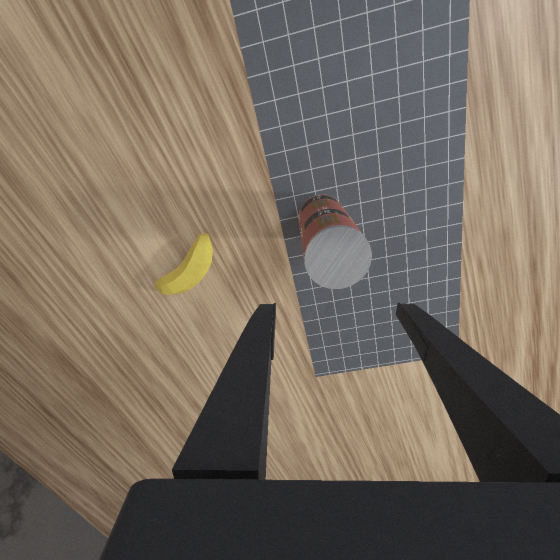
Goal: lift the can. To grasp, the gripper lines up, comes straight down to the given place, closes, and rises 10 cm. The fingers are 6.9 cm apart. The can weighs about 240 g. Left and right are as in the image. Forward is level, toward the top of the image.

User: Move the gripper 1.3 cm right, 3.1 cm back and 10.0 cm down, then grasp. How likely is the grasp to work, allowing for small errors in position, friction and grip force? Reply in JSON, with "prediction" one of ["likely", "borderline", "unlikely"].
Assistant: {"prediction": "unlikely"}

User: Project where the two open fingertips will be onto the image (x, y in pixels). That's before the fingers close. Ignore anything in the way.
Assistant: [293, 281] and [369, 281]

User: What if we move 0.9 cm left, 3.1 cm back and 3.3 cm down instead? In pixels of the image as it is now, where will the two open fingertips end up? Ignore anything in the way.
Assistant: [264, 322] and [361, 322]

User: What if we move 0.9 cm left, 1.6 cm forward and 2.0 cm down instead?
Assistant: [262, 269] and [375, 269]

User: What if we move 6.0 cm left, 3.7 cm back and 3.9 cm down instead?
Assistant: [197, 323] and [289, 323]

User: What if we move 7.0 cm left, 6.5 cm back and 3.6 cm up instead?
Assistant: [150, 438] and [272, 439]
